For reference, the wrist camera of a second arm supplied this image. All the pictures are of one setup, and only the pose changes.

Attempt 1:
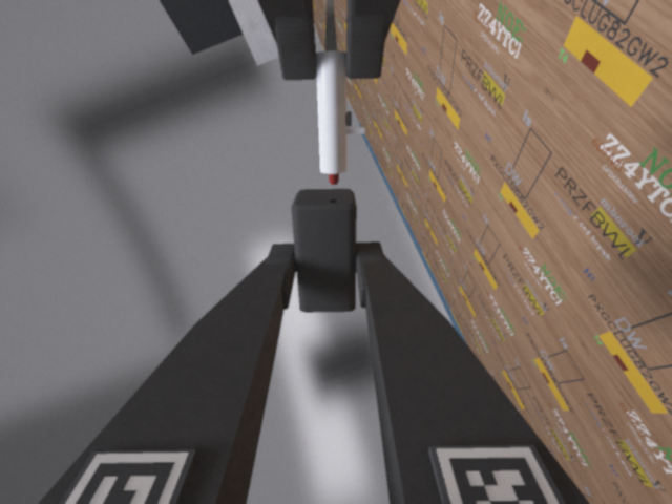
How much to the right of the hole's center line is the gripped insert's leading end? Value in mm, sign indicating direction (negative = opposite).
0.0
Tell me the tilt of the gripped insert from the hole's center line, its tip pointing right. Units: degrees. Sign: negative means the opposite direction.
0
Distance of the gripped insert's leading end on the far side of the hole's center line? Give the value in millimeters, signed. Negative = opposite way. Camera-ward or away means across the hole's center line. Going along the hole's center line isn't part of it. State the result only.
0.1
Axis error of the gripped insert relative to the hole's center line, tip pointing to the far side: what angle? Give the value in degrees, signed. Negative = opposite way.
-1
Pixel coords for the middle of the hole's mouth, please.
(334, 201)
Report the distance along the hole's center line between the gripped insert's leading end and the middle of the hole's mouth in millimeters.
6.2 mm

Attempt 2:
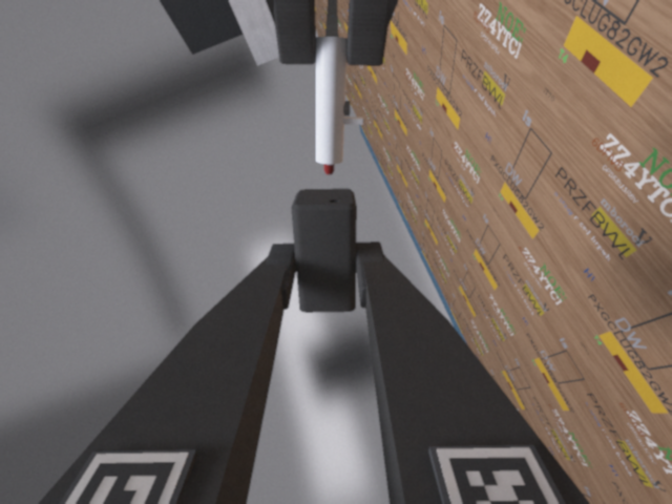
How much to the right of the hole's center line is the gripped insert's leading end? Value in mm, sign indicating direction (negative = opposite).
-1.6
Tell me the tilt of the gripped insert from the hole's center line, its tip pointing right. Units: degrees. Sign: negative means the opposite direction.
-3
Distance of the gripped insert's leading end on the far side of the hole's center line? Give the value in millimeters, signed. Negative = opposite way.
0.5
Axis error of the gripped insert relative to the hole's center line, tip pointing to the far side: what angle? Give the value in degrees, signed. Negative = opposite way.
4
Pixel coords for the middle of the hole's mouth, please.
(334, 201)
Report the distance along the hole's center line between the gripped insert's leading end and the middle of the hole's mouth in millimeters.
9.9 mm

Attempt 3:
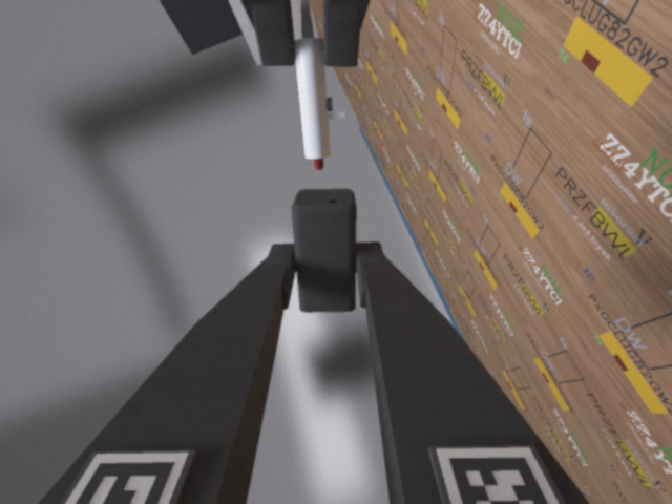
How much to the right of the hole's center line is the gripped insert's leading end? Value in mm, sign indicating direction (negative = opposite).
-5.1
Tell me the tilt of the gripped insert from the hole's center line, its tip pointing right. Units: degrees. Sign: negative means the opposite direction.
3
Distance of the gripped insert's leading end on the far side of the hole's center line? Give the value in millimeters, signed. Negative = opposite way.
5.8
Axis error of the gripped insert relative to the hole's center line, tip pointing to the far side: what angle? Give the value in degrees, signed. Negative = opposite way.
-2
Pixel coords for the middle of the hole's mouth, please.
(334, 201)
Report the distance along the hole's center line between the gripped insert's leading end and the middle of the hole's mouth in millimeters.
10.4 mm

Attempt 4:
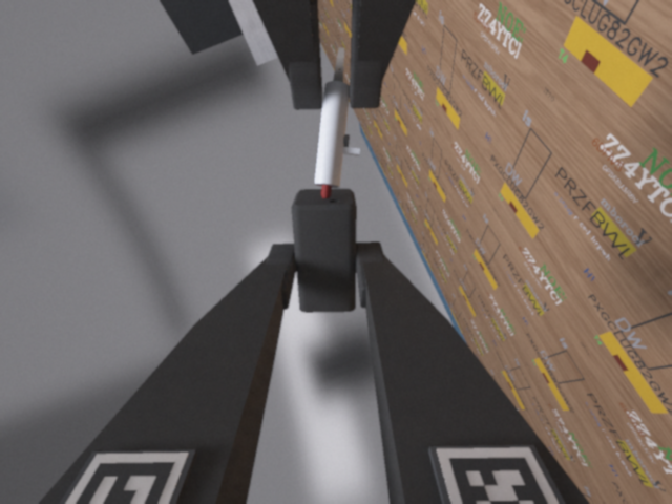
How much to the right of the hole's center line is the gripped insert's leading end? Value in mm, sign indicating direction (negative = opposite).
-3.1
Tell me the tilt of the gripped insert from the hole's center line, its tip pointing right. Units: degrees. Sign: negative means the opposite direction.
-8
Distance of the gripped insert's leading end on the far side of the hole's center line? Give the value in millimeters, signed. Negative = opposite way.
1.8
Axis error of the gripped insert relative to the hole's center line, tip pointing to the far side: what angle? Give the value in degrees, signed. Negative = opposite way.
-23
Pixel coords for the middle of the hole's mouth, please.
(334, 201)
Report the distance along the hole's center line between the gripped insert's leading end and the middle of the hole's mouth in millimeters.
0.6 mm

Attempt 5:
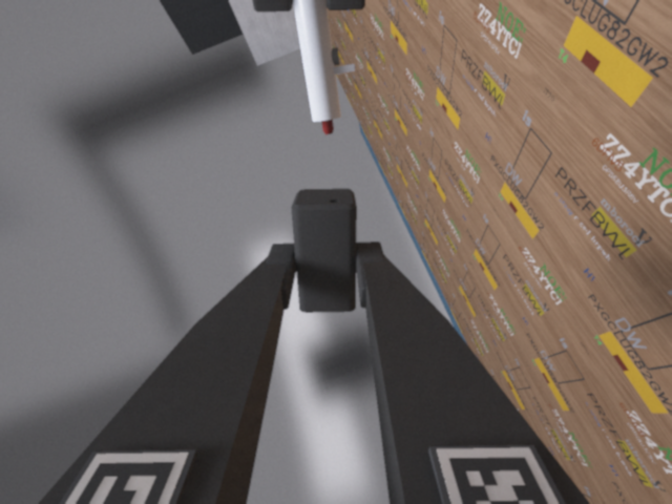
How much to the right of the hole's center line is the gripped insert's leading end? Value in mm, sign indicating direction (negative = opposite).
-1.3
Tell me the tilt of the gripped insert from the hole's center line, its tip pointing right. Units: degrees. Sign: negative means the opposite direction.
7
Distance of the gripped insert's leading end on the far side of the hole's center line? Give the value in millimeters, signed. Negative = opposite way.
-1.1
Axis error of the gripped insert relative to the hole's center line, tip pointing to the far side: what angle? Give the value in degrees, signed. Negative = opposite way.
0
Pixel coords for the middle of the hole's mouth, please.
(334, 201)
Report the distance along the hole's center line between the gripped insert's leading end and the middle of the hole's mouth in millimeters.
23.4 mm

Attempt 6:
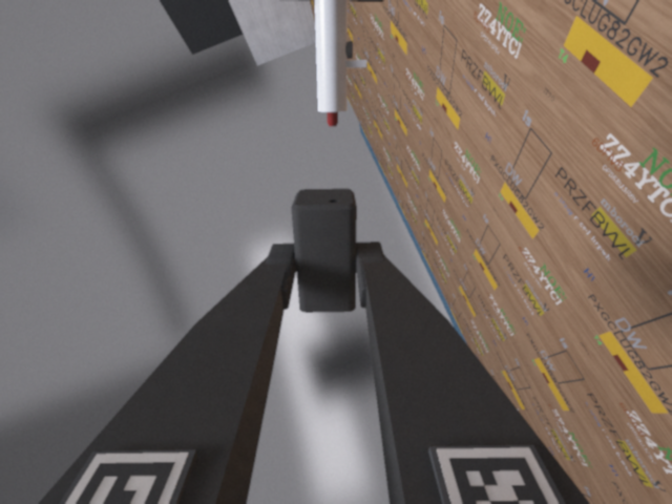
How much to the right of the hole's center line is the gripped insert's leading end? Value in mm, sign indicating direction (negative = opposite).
0.0
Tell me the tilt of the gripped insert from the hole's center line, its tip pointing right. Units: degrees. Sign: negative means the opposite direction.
-1
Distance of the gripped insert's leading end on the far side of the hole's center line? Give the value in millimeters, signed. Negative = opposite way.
0.0
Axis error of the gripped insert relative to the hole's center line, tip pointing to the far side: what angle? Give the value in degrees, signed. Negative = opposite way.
0
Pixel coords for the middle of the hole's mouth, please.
(334, 201)
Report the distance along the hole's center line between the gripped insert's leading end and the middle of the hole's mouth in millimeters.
25.6 mm
